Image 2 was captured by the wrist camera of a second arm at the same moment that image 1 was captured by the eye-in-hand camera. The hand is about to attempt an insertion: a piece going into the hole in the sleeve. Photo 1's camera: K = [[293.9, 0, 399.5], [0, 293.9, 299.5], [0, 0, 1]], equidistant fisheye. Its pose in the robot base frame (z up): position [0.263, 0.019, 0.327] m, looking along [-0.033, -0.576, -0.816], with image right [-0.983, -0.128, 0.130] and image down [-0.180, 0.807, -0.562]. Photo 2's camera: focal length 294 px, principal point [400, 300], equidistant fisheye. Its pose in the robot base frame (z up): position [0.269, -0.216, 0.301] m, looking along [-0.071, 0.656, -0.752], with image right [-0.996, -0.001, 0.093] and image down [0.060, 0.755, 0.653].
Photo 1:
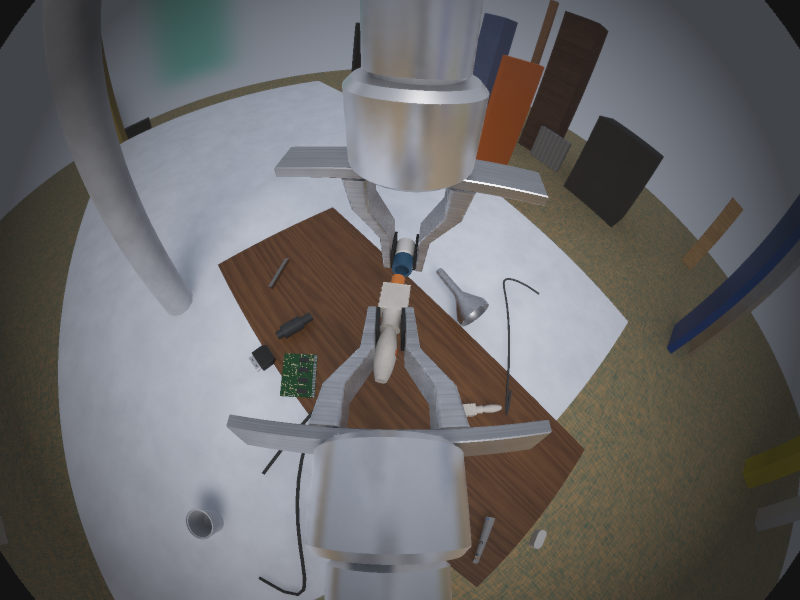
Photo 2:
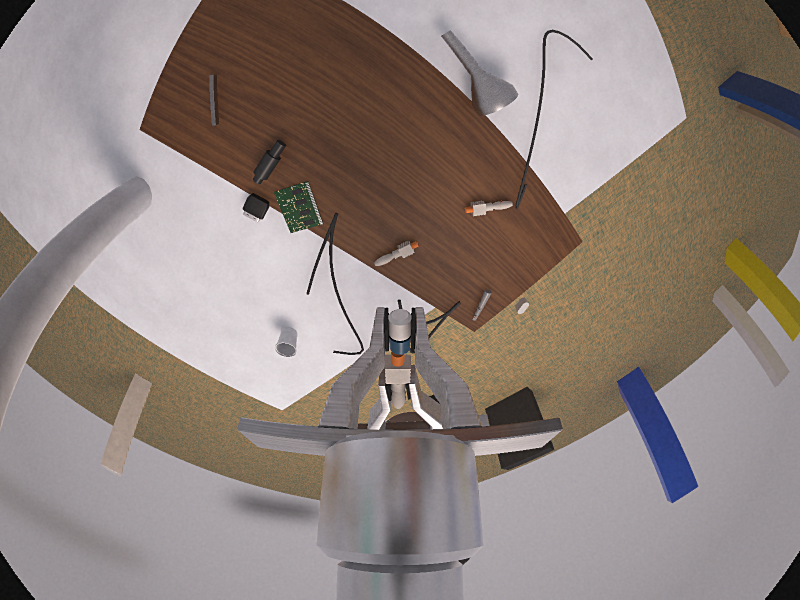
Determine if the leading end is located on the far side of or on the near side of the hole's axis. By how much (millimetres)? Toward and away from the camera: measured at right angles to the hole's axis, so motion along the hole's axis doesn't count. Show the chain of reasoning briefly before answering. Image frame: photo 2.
Photo 2: leading end at [397, 352], hole at [399, 346]
Photo 1: leading end at [398, 278], hole at [401, 270]
Let g be the gap along the axis, d the offset away from photo 2's camera, and s the offset to the right in photo 2
s ≈ -1.2 mm
In photo 2 it looks 3.5 mm out along the axis: 0.65 g - 0.76 d = 3.5
In photo 1 it looks 4.6 mm out along the axis: 0.75 g + 0.66 d - 0.04 s = 4.6
Solving: g = 5.8 mm, d = 0.3 mm
So: 0.3 mm to the far side

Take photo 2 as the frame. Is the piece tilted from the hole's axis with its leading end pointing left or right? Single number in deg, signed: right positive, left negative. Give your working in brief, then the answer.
Leading end at [397, 352]
50 mm back along its center line: [398, 397]
If it were straight, that would be at [398, 397]
The difference has a component of 0.0 px right
At about 1.44 px/mm, that's 0.0 / 1.44 = 0.0 mm
Its back end leans asin(0.0 / 50) = 0° that way
So: 0
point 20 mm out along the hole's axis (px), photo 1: [397, 297]
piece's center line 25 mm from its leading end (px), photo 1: [392, 314]
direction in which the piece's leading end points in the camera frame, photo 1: [0.13, -0.80, 0.58]
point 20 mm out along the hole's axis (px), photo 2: [399, 367]
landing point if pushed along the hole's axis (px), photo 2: [397, 345]
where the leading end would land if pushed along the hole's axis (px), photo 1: [399, 270]
